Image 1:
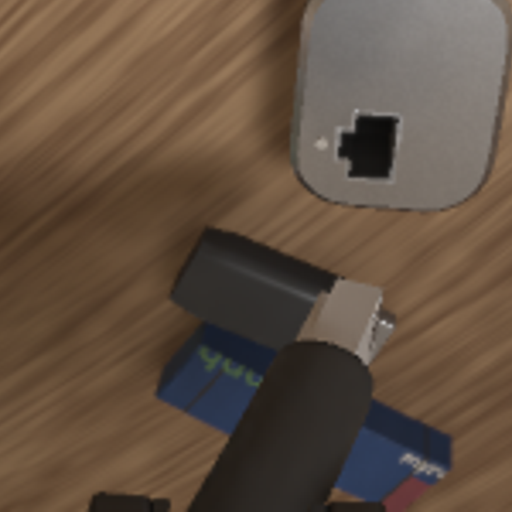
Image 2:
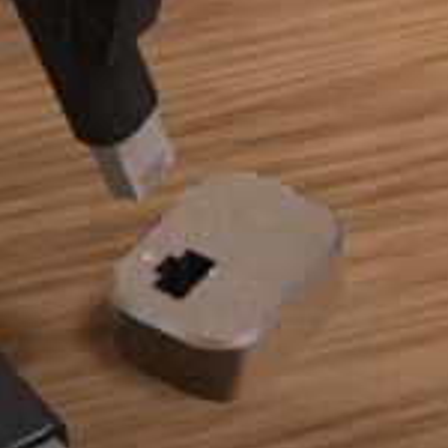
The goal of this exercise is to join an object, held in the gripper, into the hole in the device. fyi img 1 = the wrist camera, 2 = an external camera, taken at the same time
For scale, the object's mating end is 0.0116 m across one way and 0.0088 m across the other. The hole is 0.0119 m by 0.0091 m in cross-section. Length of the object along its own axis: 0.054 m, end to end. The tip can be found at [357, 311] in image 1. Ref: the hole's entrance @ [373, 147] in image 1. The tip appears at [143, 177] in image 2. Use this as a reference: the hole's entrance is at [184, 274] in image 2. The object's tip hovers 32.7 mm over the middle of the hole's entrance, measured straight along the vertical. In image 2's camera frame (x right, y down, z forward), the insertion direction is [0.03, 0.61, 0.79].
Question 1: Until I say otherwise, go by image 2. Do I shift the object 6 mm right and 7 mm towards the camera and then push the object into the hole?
No. That move goes the wrong way. Swing the object's rear end 14.2 degrees right and 3.7 degrees towards the camera, pivoting on its tip. Shift the object 6 mm right and 7 mm away from the camera. Then guide it straight in.
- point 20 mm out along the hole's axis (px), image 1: [369, 212]
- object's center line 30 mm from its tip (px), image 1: [282, 462]
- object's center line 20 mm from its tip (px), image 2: [107, 94]
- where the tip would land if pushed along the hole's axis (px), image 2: [156, 303]
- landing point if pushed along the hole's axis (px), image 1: [366, 193]
